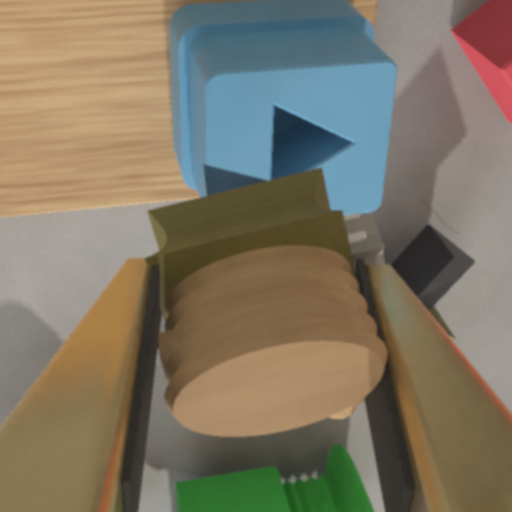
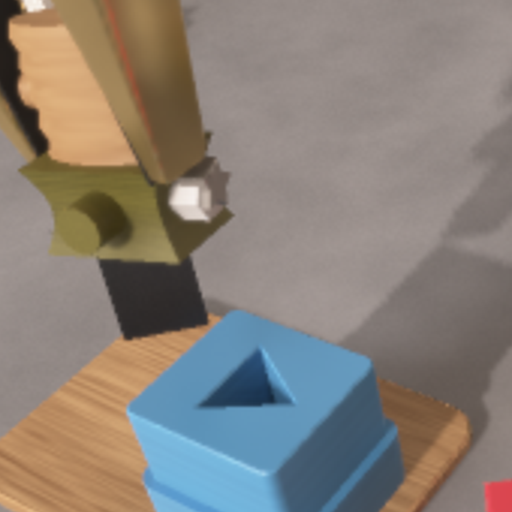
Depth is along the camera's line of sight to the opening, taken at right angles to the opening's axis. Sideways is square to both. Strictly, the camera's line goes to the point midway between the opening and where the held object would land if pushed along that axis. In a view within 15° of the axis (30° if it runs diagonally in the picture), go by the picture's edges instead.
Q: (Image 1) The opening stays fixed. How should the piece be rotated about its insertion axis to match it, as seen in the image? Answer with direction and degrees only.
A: clockwise 13 degrees
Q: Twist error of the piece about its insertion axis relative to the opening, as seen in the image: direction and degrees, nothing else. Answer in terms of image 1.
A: counterclockwise 13°
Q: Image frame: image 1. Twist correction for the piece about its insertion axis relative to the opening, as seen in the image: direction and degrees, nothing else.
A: clockwise 13°
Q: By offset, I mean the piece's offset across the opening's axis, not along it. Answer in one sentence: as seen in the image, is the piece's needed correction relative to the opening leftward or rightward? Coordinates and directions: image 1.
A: Its needed correction is rightward.
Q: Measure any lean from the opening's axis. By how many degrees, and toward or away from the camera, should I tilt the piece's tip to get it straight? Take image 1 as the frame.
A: 10 degrees, toward the camera.
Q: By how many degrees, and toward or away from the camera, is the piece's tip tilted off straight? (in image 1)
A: 10 degrees, away from the camera.
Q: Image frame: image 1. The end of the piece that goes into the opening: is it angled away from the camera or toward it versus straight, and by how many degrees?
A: Away from the camera, 10°
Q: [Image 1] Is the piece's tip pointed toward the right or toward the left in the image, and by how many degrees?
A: Toward the right, 3°
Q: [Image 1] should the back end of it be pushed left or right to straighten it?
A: right
